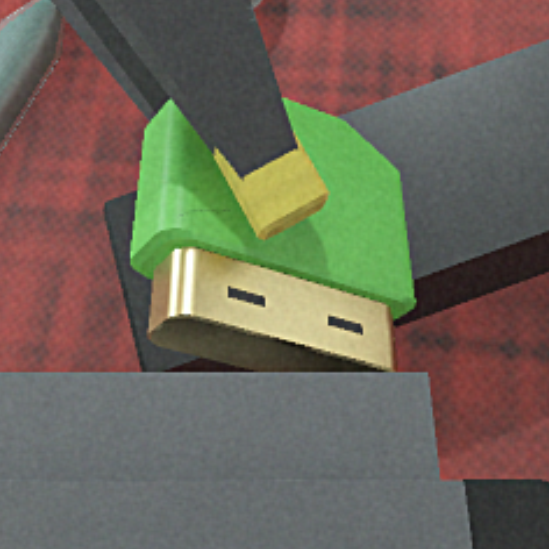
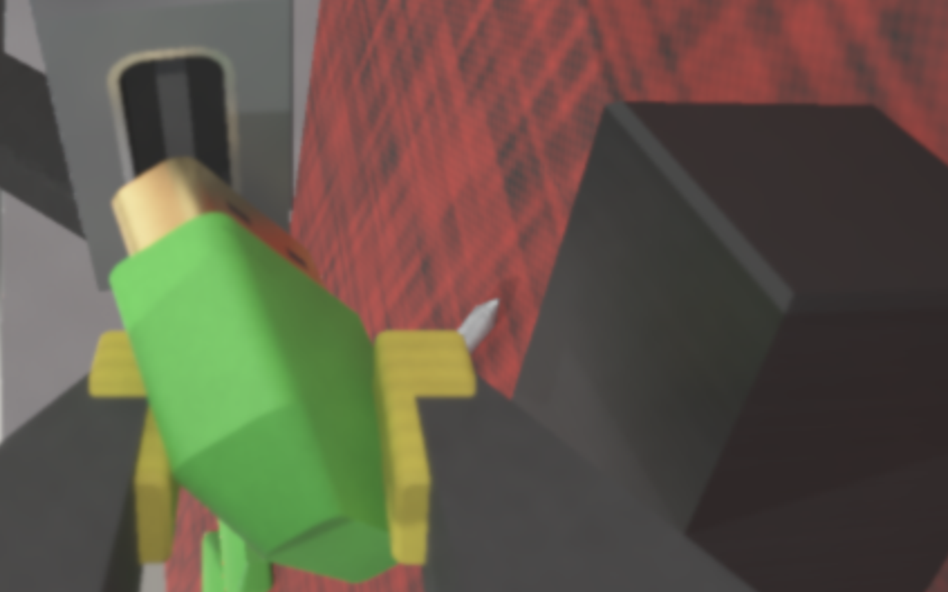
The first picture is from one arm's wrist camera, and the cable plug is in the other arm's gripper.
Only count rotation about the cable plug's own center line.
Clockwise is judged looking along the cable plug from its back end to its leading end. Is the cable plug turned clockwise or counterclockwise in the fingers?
counterclockwise
